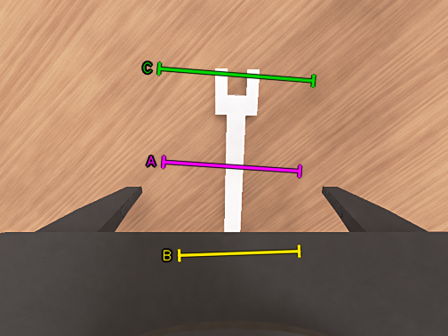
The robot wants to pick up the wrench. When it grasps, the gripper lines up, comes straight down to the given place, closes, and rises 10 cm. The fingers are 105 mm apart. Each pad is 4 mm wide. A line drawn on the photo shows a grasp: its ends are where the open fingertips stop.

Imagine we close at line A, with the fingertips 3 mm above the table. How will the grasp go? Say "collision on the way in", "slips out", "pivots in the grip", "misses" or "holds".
holds
